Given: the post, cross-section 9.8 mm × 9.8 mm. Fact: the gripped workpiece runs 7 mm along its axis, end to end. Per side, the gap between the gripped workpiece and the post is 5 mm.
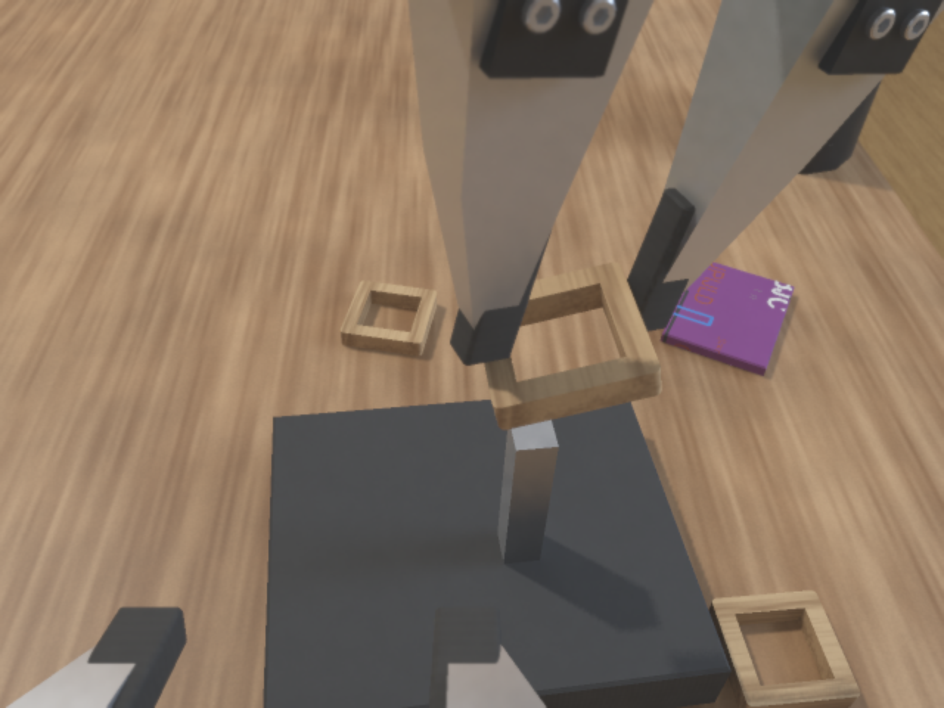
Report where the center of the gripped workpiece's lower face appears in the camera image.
(563, 354)

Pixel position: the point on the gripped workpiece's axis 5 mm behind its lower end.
(561, 336)

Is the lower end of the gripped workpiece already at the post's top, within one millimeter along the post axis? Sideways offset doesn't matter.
no

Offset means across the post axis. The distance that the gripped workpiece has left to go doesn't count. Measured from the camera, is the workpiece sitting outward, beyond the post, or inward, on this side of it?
Inward

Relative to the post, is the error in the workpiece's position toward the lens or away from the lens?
Toward the lens

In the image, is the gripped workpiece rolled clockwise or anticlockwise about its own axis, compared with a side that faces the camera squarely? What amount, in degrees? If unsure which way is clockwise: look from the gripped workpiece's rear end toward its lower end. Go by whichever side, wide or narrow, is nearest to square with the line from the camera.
anticlockwise, 5°

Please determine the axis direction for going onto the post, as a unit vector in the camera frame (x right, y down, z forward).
[-0.03, 0.72, 0.70]

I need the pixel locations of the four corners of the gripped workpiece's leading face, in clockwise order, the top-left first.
(477, 318), (621, 285), (663, 395), (499, 432)

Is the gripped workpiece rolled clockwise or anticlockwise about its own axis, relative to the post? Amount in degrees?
clockwise, 1°

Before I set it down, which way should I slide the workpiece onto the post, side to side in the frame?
Left

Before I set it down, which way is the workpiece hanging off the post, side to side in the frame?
Right

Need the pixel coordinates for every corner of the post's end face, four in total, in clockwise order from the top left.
(508, 417), (549, 414), (558, 446), (516, 450)

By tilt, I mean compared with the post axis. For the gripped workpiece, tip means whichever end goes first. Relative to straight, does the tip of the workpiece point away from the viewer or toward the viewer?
away

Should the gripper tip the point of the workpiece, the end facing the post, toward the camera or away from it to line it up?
Toward the camera

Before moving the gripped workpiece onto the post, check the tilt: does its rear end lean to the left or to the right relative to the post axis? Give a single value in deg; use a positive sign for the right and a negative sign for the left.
-12

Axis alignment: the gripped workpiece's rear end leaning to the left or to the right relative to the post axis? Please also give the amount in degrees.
left, 12°

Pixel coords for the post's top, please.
(533, 432)

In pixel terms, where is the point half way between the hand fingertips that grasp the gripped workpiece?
(563, 335)

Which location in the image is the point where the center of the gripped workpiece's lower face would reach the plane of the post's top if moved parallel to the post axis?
(546, 469)

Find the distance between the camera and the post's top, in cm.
19.5 cm

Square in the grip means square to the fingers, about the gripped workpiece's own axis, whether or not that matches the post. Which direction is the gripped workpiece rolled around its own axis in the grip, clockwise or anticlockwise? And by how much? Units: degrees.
clockwise, 20°
